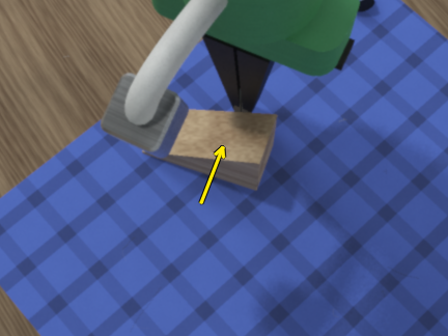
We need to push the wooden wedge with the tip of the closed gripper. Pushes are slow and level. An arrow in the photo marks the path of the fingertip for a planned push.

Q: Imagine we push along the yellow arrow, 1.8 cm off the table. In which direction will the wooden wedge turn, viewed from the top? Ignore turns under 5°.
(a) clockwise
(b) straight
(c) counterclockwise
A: b
